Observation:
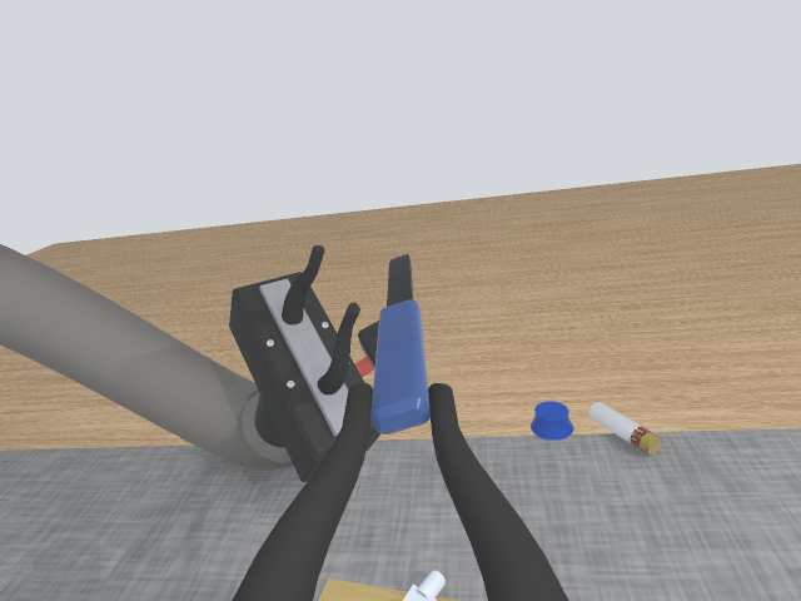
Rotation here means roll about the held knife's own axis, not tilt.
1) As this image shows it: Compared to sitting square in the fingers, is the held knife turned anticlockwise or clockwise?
anticlockwise
